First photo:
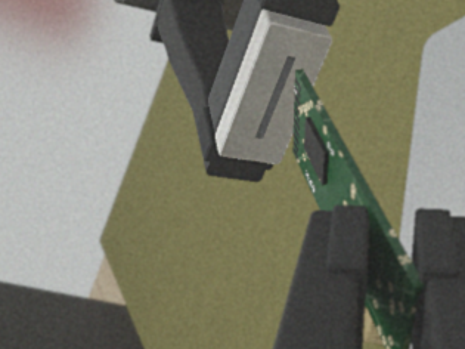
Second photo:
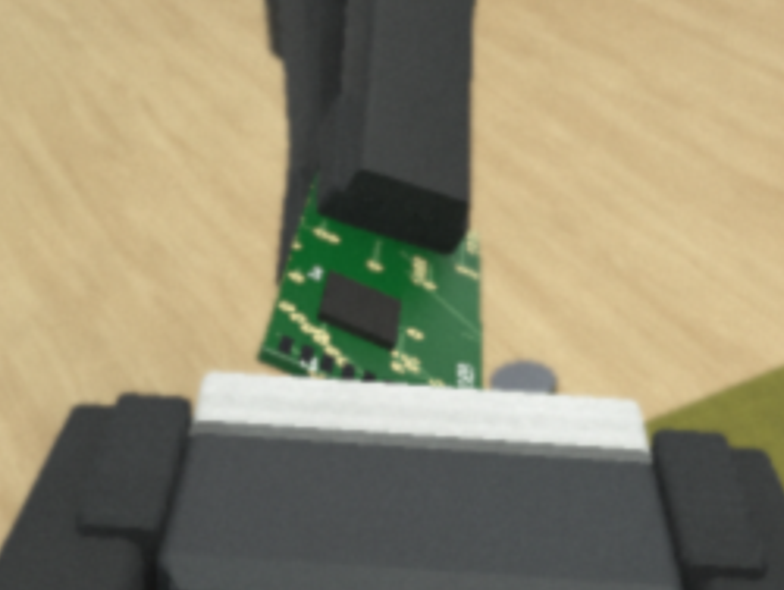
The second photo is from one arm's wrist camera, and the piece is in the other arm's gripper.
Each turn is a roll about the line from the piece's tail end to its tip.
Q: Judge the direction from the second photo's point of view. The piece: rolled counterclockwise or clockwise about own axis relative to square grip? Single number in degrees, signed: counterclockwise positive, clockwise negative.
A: 3.2
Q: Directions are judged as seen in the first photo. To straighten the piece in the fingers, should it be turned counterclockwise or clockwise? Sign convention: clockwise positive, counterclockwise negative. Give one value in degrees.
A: -3.2
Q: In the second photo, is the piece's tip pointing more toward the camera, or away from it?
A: Toward
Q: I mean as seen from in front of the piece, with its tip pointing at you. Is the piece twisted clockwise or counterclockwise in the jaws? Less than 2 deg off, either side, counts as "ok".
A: Counterclockwise
